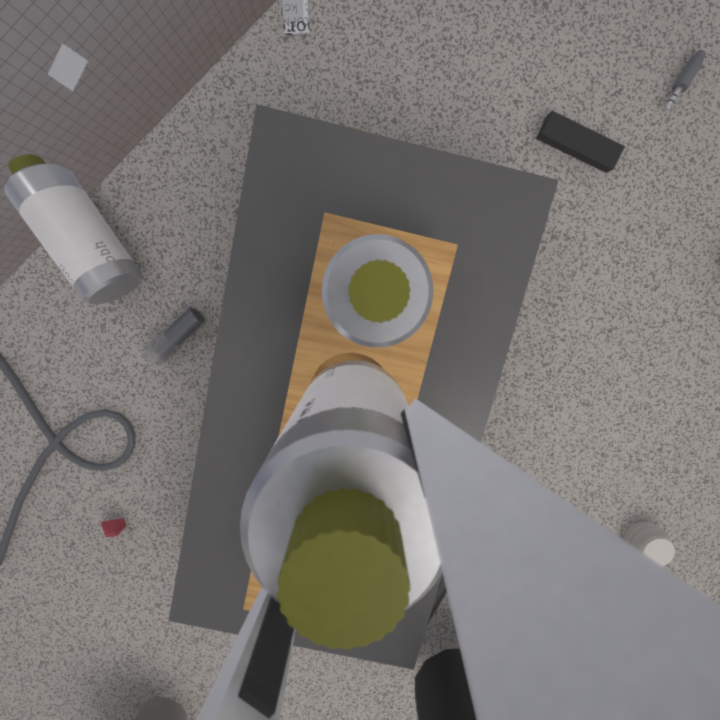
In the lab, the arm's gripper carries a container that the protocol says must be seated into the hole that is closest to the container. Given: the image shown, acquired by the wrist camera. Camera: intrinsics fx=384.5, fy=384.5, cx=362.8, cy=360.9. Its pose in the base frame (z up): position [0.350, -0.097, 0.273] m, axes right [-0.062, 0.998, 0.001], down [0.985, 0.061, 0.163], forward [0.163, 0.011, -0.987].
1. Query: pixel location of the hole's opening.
[350, 393]
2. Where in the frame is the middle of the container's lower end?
[354, 409]
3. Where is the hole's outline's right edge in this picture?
[391, 393]
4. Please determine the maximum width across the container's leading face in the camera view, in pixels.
91
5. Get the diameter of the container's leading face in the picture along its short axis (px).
87
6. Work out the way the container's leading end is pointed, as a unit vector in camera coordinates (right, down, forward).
[-0.01, -0.16, 0.99]
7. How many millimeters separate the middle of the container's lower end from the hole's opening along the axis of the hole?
Hard to tell when looking along the axis: roughly 27 to 46 mm. A side view would settle it.
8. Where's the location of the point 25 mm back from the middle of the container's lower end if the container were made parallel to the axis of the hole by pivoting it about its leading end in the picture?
[352, 432]
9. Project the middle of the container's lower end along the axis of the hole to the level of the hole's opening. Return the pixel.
[356, 384]
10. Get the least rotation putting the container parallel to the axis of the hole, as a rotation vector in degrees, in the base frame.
[0, 0, 0]
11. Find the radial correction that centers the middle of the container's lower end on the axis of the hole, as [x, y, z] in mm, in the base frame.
[4.5, -2.5, 0.0]
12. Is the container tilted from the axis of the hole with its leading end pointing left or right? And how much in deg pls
0.3° left
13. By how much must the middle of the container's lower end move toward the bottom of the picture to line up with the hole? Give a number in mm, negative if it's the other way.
4.4
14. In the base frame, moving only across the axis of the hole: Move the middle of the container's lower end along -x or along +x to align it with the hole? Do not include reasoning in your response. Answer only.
+x
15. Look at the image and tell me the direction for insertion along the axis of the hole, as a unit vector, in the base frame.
[0.00, 0.00, -1.00]
